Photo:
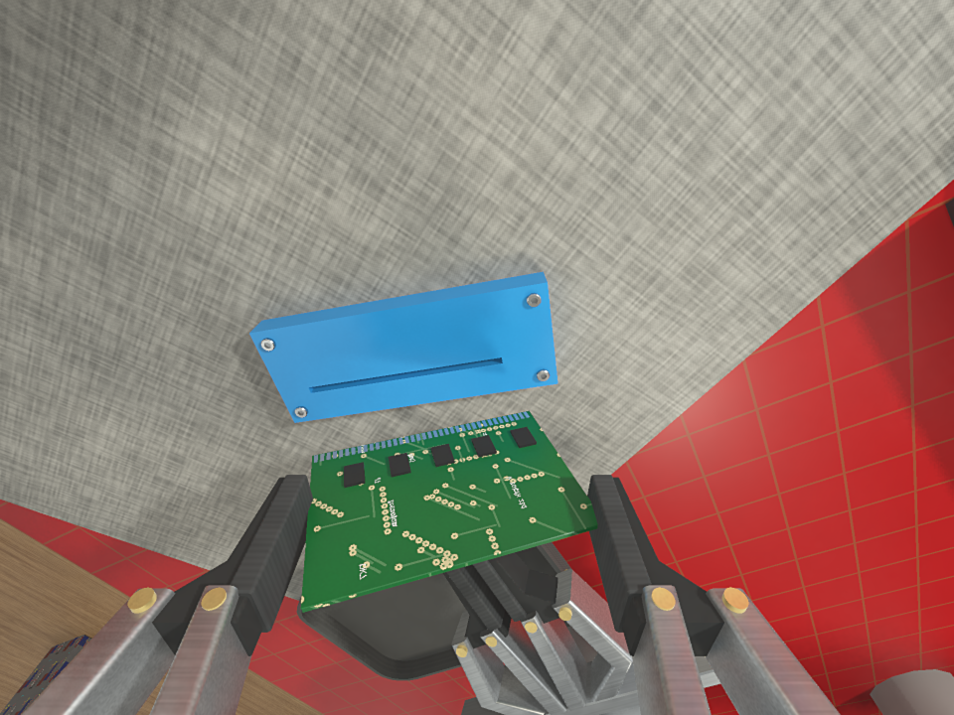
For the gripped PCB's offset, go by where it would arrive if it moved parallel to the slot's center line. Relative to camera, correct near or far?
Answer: Near
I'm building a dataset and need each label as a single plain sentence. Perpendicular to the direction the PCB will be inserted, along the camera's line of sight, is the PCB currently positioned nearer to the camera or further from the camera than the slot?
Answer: It is positioned further from the camera.
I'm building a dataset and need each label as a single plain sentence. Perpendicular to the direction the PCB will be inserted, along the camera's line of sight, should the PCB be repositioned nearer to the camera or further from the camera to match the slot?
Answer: It should be repositioned nearer to the camera.
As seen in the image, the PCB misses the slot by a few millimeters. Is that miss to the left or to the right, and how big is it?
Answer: To the right, 12.7 mm
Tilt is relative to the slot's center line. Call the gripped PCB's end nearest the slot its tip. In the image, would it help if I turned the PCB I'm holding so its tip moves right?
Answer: Yes
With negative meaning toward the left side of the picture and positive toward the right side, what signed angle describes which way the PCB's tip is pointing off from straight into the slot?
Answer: -15°
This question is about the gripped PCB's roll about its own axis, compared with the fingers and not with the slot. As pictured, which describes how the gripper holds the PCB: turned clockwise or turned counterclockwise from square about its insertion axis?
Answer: It's held turned counterclockwise from square.
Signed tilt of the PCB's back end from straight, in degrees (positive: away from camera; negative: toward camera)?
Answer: -6°
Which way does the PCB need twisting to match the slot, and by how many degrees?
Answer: Counterclockwise, 8°
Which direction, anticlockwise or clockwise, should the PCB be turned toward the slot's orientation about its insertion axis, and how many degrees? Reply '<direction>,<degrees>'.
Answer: anticlockwise,8
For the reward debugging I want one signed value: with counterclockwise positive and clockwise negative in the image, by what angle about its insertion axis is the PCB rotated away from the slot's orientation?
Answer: -8°
